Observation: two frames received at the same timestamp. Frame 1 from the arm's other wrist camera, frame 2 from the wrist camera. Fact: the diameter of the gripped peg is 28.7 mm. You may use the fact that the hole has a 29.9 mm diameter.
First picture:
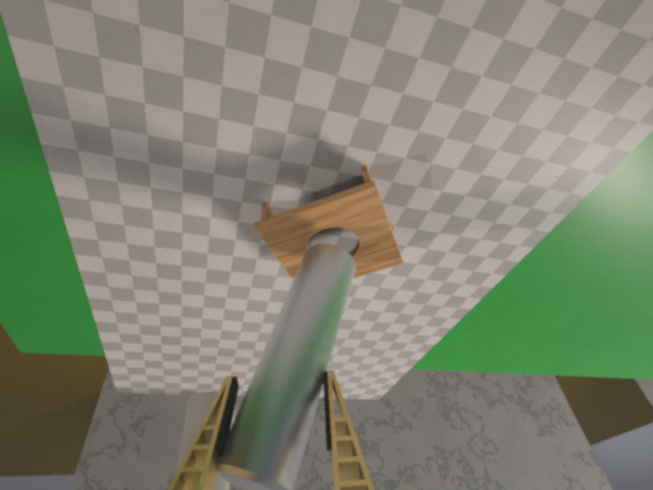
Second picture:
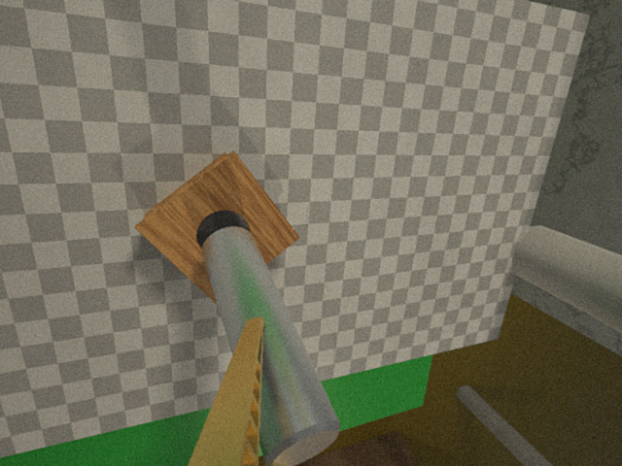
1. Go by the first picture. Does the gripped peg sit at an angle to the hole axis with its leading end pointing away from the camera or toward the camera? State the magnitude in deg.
away, 3°
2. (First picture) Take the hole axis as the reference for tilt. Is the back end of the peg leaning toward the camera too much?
Yes
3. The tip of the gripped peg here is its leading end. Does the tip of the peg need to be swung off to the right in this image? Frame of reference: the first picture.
No.
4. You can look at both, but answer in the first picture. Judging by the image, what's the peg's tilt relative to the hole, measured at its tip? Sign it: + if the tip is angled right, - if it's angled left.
20°
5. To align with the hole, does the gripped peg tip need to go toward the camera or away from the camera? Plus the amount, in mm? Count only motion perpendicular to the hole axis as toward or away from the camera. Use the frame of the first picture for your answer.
away, 0.3 mm
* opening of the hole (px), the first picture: [332, 246]
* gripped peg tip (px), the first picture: [330, 259]
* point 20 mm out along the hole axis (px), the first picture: [336, 274]
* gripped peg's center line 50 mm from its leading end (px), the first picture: [302, 340]
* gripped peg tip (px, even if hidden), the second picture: [227, 245]
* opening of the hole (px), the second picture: [223, 235]
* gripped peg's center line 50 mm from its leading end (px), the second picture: [255, 317]
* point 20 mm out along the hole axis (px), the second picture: [230, 248]
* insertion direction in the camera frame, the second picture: [-0.37, -0.34, 0.87]
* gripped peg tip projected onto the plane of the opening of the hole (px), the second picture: [224, 238]
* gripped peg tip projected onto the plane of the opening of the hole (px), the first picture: [329, 246]
